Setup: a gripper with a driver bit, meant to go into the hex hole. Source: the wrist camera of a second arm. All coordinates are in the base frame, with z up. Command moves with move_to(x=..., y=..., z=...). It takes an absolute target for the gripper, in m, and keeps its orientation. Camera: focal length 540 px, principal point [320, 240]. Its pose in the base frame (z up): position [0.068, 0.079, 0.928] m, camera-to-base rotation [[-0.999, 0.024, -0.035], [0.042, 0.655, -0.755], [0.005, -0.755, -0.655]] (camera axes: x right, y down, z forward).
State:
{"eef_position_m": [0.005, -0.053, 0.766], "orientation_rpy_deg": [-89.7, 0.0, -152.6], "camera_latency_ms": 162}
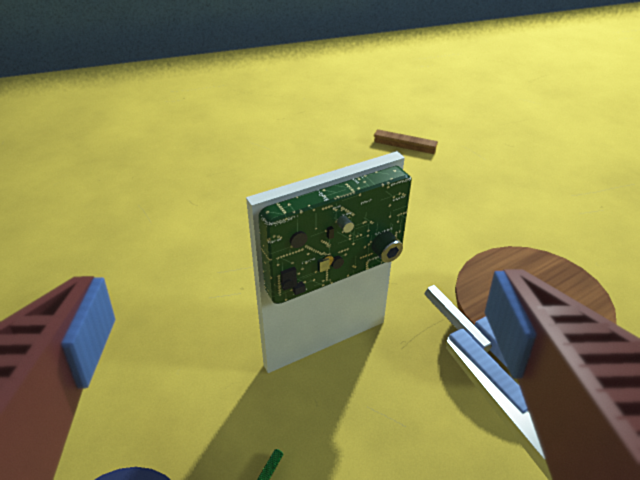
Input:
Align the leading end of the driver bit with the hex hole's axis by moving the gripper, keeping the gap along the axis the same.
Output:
move_to(x=0.005, y=-0.053, z=0.766)
